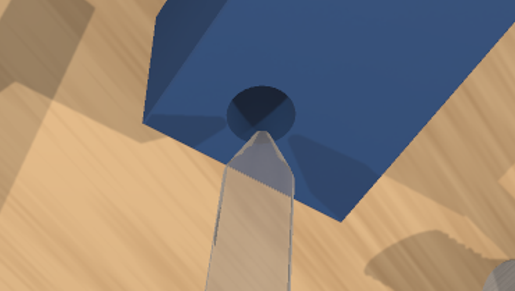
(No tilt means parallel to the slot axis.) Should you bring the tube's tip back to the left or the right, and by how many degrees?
The left, 8.1°
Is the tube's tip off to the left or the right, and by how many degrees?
The right, 8.1°
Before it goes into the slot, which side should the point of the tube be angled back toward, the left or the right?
It should be angled back toward the left.
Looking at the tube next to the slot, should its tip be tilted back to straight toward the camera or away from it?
Its tip should be tilted back away from the camera.
